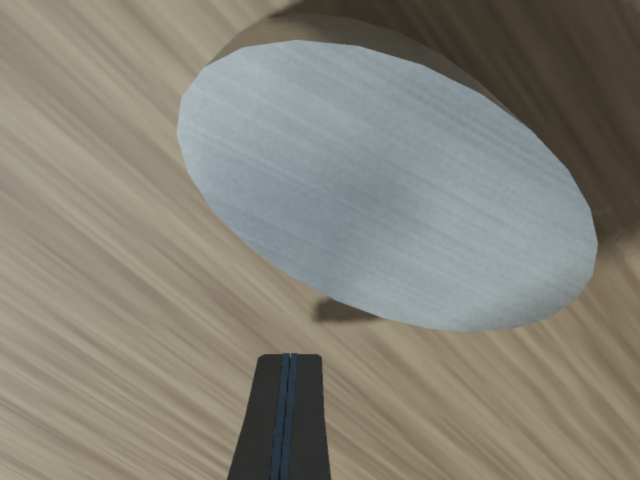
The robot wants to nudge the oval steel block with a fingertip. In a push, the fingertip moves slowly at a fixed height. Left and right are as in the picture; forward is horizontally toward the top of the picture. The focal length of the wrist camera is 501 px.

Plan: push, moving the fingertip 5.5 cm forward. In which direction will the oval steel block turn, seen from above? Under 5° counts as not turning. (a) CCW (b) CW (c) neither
b

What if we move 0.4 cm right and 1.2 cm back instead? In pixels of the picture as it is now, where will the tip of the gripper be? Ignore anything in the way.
[307, 397]

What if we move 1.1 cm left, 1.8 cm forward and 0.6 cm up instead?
[237, 320]

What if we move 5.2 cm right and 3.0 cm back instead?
[484, 443]

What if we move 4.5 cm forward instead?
[284, 198]

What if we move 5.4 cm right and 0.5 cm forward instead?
[515, 348]
